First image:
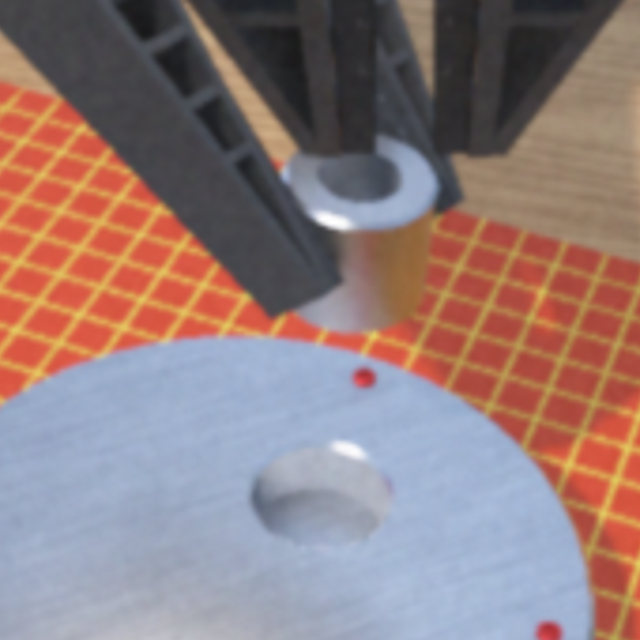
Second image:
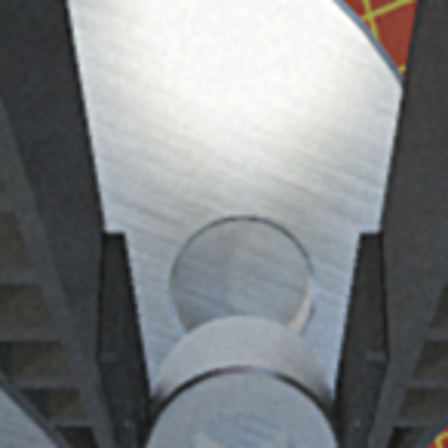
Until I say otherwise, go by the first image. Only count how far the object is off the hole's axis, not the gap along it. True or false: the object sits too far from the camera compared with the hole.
False
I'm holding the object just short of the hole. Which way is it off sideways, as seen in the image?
Right.
